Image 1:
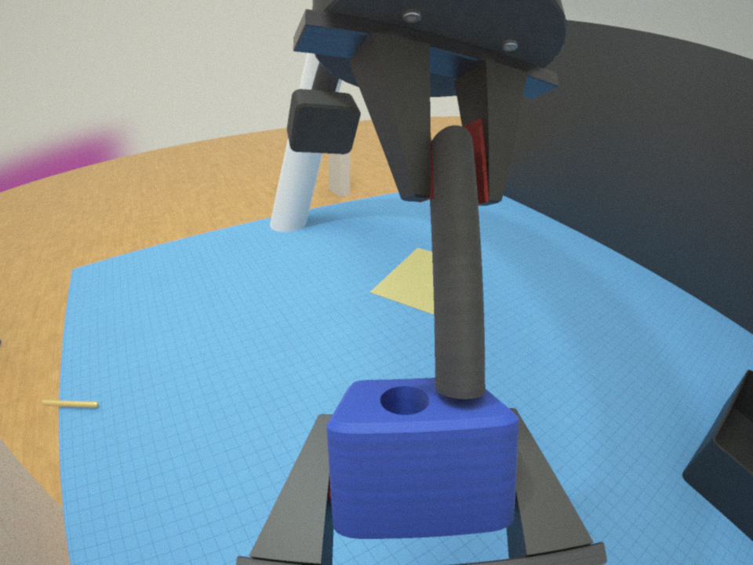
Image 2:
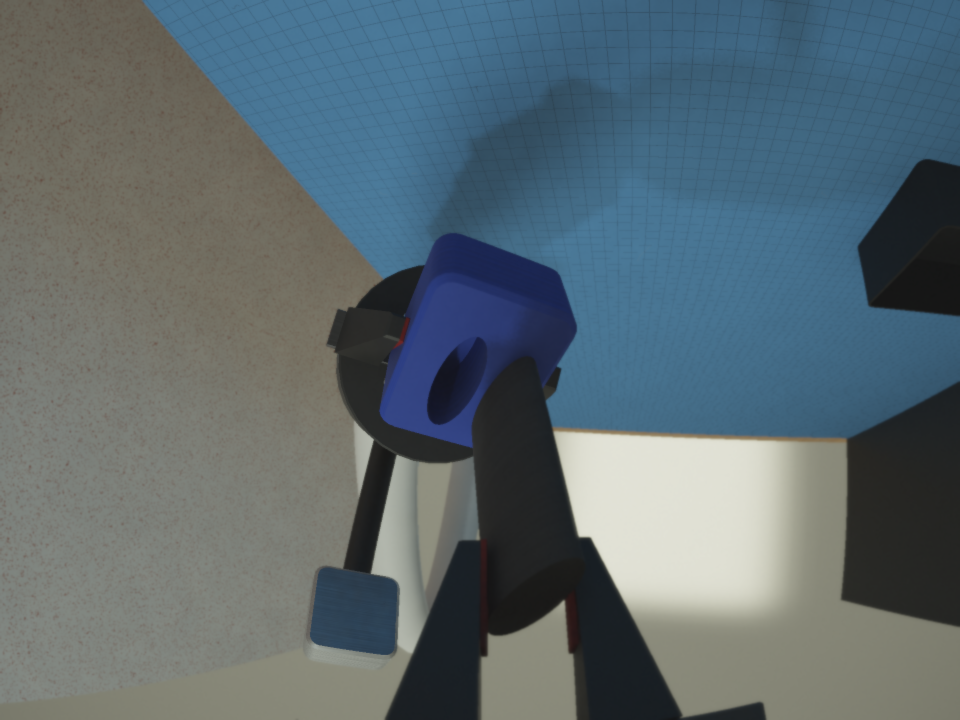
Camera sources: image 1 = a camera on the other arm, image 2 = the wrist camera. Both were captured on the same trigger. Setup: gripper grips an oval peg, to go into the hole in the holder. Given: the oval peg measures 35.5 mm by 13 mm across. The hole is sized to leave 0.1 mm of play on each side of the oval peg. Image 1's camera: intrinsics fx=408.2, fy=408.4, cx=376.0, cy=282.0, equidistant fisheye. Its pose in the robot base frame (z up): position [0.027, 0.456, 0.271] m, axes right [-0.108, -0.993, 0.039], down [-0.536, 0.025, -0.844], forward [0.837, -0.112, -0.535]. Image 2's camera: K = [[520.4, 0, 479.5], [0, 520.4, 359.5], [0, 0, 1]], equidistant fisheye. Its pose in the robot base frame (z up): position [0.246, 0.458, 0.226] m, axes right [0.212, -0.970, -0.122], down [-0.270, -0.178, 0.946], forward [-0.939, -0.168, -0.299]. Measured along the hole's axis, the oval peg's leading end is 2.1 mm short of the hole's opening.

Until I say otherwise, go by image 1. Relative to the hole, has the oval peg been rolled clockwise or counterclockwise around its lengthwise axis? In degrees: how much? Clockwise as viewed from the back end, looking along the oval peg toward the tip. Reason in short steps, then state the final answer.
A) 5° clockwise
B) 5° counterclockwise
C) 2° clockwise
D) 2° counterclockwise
Across its tip, its midline runs from (435, 388) to (482, 387)
Matched to the hole, that would run from (435, 388) to (482, 386)
So it's rolled about 2° clockwise
Answer: C

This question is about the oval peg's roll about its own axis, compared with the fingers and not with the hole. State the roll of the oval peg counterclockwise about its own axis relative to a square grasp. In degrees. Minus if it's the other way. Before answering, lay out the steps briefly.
Across its tip, its midline runs from (435, 388) to (482, 387)
Square in the fingers, that would run from (438, 390) to (478, 385)
So it's rolled about 27° clockwise
Answer: -27

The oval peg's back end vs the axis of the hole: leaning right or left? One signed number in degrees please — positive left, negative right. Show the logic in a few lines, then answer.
Tip at (459, 388)
50 mm back along its center line: (453, 207)
If it were straight, that would be at (451, 205)
The difference has a component of 1.9 px right
At about 3.56 px/mm, that's 1.9 / 3.56 = 0.5 mm
Its back end leans asin(0.5 / 50) = 1° that way, so its tip points left
Answer: -1

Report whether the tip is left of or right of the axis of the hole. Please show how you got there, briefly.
Tip at (459, 388), hole at (404, 398)
Gap along the axis ≈ 2.1 mm
Pushed straight in, it lands at (459, 395)
Its miss has a component of 54.9 px right
Scale that way ≈ 3.69 px/mm
Offset = 54.9 / 3.69 = 14.9 mm
Answer: right

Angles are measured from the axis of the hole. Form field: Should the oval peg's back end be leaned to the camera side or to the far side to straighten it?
The back end should be leaned 3° to the camera side.

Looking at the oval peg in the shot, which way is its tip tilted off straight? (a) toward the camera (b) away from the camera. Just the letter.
a

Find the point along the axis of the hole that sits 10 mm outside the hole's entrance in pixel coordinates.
(403, 361)

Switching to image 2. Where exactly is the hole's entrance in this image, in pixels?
(455, 383)

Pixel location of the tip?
(502, 401)

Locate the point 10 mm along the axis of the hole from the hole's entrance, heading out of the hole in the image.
(455, 406)

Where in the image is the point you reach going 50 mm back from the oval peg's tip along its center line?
(523, 538)

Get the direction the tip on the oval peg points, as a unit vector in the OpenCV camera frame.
[-0.06, -0.57, 0.82]

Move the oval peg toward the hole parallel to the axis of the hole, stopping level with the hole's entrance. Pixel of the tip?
(502, 397)

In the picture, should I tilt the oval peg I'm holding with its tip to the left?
No

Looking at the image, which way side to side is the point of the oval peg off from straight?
Left

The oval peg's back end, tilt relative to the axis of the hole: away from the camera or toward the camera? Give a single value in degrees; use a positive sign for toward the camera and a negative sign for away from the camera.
2

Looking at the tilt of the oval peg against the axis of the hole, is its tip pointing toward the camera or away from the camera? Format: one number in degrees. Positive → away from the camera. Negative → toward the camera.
2
